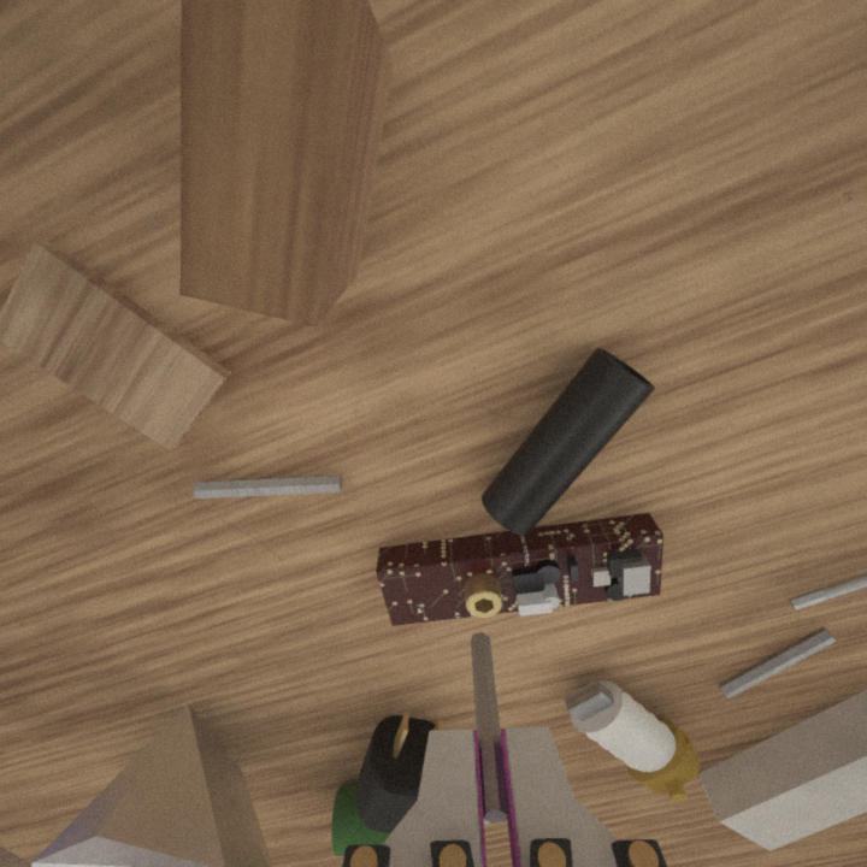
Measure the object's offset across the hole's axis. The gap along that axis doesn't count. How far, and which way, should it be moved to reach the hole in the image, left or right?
2.0 mm right

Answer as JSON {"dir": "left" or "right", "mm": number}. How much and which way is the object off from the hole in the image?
{"dir": "left", "mm": 2.0}

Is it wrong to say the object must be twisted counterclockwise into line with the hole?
No

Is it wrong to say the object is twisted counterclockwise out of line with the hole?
Yes

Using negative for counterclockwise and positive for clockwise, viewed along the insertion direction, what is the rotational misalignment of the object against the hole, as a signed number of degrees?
+22°

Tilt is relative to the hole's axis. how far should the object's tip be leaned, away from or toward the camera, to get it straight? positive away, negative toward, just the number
-3°
